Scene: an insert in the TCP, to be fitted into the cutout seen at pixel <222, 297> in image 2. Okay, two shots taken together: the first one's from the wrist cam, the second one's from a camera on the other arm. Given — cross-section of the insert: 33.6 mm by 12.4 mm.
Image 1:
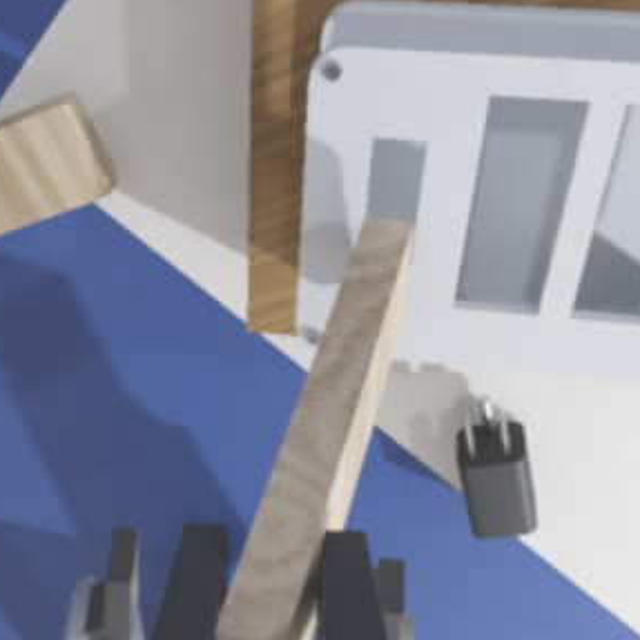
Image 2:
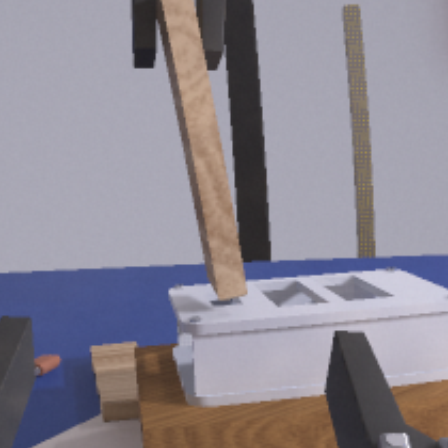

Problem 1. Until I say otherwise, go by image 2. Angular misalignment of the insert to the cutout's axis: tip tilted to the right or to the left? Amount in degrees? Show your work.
Tip at (227, 288)
50 mm back along its center line: (207, 178)
If it were straight, that would be at (220, 175)
The difference has a component of 12.9 px to the left
At about 2.31 px/mm, that's 12.9 / 2.31 = 5.6 mm
Its tail end leans asin(5.6 / 50) = 6° that way, so its tip points to the right
Final answer: 6° right
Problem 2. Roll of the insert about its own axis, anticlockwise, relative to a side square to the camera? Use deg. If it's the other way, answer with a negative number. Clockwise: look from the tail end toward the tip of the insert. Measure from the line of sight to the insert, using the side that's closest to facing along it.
7
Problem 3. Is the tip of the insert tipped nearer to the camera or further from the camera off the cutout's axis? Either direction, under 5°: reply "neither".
Further
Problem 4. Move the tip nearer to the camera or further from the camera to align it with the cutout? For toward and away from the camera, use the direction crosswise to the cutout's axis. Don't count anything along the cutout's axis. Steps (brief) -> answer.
Image 2: tip at (227, 288), cutout at (222, 297)
Image 1: tip at (384, 271), cutout at (392, 204)
Let g be the gap along the axis, d the offset away from image 2's camera, and s the offset to the right in image 2
s ≈ 2.2 mm
In image 2 it looks 4.2 mm out along the axis: 0.98 g + 0.2 d = 4.2
In image 1 it looks 17.2 mm out along the axis: 0.46 g - 0.88 d + 0.14 s = 17.2
Solving: g = 7.4 mm, d = -15.3 mm
Final answer: Further
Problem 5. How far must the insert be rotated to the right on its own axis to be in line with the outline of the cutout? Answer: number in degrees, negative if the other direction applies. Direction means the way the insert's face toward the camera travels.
0
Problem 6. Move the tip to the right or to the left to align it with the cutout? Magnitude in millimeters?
2.2 mm left
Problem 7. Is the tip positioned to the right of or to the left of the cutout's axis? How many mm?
2.2 mm right
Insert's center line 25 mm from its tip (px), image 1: (365, 331)
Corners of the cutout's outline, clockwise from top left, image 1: (372, 137), (428, 140), (410, 265), (359, 261)
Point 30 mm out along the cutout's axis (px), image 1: (386, 263)
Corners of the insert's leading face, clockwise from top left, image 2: (211, 281), (231, 276), (244, 296), (221, 300)
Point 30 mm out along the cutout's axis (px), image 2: (219, 234)
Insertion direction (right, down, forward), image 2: [0.08, 0.98, 0.18]
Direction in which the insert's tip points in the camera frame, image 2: [0.20, 0.94, 0.29]
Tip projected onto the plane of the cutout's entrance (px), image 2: (228, 304)
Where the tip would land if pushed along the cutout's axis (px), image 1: (386, 257)
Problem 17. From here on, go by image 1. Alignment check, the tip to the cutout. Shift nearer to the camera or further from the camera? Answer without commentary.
Nearer
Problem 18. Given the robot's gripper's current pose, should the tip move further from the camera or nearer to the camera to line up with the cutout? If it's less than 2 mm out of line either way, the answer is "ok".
Nearer
